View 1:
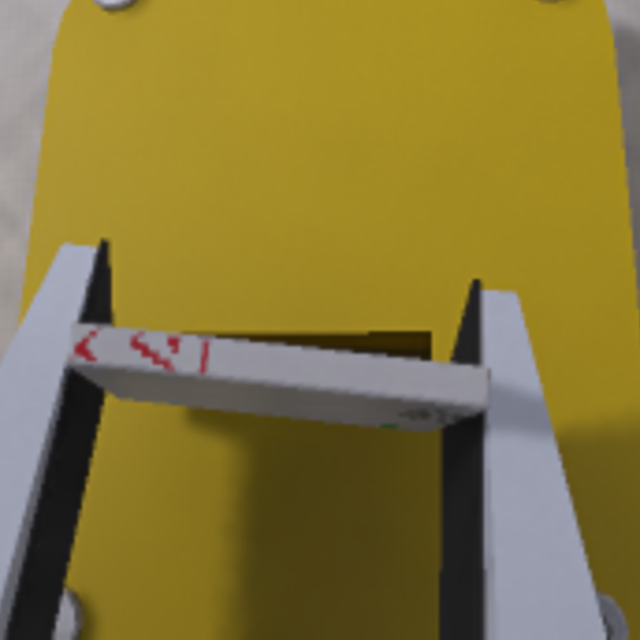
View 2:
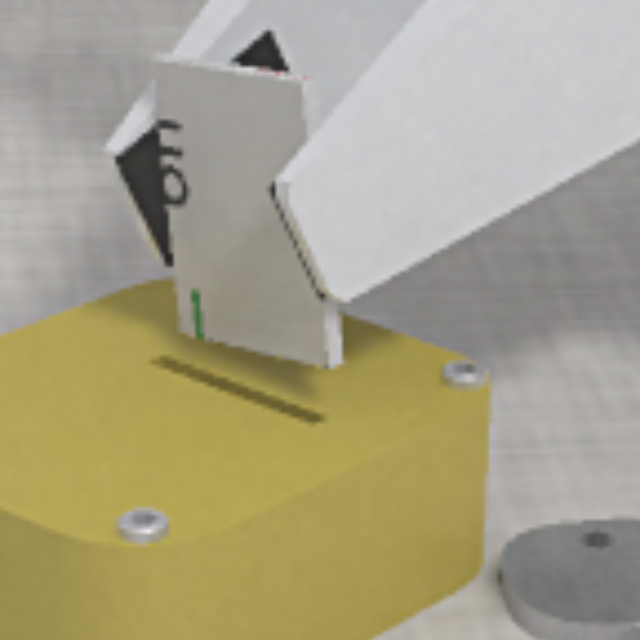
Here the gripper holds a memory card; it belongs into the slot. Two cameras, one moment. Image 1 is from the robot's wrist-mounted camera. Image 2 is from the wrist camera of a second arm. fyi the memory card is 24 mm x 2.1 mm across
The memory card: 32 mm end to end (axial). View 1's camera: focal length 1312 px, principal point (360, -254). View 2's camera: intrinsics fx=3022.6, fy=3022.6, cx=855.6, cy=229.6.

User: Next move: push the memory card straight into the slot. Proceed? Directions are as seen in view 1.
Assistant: Not yet. Swing the memory card's rear end 8.6 degrees left, pivoting on its leading end. Roll it 5.0 degrees counterclockwise, as seen from its rear end. Shift the memory card 4.0 mm up in the image. Then guide it straight in.
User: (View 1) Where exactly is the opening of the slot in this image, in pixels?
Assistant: (281, 349)
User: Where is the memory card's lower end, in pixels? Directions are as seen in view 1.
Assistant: (275, 400)
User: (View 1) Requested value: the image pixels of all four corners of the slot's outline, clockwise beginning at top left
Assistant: (135, 333), (431, 331), (431, 366), (132, 366)
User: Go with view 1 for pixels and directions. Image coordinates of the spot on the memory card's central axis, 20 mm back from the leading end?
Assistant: (277, 381)
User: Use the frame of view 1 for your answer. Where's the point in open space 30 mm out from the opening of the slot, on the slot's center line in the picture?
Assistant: (213, 300)
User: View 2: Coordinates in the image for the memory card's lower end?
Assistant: (260, 349)
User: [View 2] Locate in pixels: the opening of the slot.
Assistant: (236, 389)
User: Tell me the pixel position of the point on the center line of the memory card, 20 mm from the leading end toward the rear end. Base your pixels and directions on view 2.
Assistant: (243, 174)
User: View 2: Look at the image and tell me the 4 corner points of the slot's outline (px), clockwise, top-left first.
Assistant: (146, 361), (162, 355), (329, 417), (313, 424)
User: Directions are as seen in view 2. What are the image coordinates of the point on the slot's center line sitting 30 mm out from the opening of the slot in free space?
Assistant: (239, 131)
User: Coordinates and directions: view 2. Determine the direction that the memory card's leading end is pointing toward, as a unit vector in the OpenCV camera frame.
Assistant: [0.04, 0.96, 0.28]
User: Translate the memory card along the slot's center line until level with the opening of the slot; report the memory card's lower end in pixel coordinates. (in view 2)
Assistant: (260, 378)
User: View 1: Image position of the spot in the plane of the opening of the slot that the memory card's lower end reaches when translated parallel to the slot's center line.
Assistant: (281, 403)
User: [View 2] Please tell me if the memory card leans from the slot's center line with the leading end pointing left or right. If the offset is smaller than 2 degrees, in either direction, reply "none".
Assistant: Right
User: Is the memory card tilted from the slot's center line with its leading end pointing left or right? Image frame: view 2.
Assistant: Right
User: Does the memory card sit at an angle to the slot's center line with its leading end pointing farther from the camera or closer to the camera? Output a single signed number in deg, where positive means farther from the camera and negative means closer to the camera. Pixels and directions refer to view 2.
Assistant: -5.9
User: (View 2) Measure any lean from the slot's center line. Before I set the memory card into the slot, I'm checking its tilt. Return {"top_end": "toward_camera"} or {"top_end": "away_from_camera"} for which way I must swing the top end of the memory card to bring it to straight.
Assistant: {"top_end": "toward_camera"}
